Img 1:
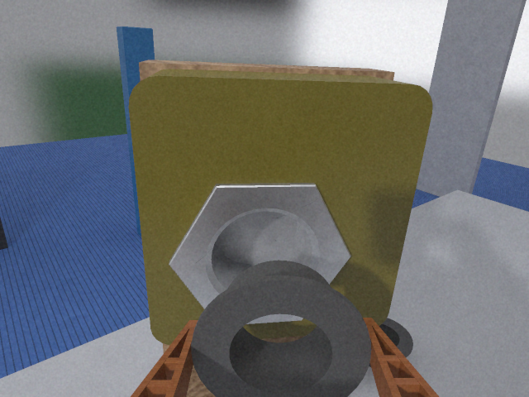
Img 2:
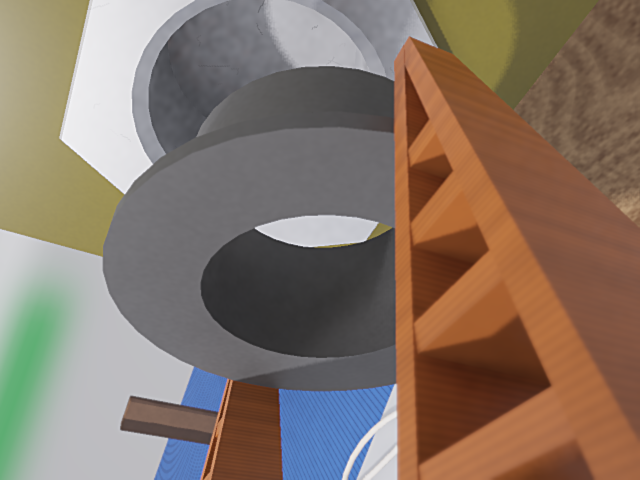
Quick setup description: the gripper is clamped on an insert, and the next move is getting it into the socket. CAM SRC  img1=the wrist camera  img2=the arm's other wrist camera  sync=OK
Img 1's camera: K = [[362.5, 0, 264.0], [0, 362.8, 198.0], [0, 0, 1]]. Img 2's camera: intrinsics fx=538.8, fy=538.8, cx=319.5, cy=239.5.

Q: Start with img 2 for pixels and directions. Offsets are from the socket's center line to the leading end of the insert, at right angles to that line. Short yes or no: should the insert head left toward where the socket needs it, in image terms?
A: Yes
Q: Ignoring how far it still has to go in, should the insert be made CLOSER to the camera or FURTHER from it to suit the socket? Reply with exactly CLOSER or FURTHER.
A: CLOSER
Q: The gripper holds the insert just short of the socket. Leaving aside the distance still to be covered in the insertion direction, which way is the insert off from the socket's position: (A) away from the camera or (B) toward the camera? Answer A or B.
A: A
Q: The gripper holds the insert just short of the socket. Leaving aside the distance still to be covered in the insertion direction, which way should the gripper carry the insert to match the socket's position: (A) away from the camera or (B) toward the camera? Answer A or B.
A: B
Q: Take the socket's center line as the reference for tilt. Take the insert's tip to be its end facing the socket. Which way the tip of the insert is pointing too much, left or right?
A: It points too much to the right.
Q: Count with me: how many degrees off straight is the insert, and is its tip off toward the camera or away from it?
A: 8 degrees, toward the camera.
